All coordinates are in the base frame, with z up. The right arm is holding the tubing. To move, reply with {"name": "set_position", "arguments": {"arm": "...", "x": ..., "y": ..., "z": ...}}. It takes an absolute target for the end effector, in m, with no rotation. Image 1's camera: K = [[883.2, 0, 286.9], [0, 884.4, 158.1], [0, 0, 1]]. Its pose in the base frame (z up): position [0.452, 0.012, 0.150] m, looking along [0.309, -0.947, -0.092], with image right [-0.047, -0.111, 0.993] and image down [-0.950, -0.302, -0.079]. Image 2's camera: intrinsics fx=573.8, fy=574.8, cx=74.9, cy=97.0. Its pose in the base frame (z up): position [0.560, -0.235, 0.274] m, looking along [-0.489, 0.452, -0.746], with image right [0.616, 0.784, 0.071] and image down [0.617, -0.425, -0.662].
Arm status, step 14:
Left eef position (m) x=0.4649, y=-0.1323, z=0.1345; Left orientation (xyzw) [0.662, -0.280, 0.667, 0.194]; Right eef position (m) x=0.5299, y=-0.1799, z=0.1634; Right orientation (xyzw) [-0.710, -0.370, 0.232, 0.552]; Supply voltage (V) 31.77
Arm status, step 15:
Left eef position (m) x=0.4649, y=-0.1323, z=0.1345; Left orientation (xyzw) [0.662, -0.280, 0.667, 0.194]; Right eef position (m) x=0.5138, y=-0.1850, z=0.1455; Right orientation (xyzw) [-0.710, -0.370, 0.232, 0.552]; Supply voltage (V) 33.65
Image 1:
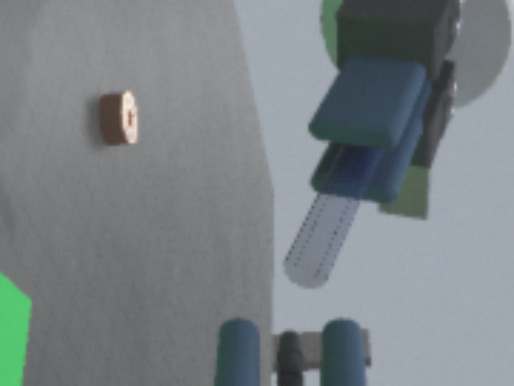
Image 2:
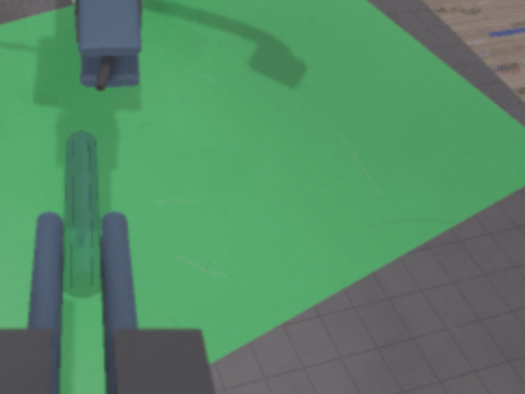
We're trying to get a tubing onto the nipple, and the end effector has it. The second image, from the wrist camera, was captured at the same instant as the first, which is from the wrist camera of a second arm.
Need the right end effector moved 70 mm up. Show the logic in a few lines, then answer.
Now at x=0.5138, y=-0.1850, z=0.1455
Move by x=0.0000, y=0.0000, z=0.0700
x: 0.5138 + 0.0000 = 0.5138
y: -0.1850 + 0.0000 = -0.1850
z: 0.1455 + 0.0700 = 0.2155
Answer: {"name": "set_position", "arguments": {"arm": "right", "x": 0.5138, "y": -0.1850, "z": 0.2155}}

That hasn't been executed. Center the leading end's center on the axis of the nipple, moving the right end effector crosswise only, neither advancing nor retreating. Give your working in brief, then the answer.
Now at x=0.5138, y=-0.1850, z=0.1455
Move by x=0.0003, y=0.0005, z=-0.0030
x: 0.5138 + 0.0003 = 0.5141
y: -0.1850 + 0.0005 = -0.1845
z: 0.1455 - 0.0030 = 0.1425
Answer: {"name": "set_position", "arguments": {"arm": "right", "x": 0.5141, "y": -0.1845, "z": 0.1425}}
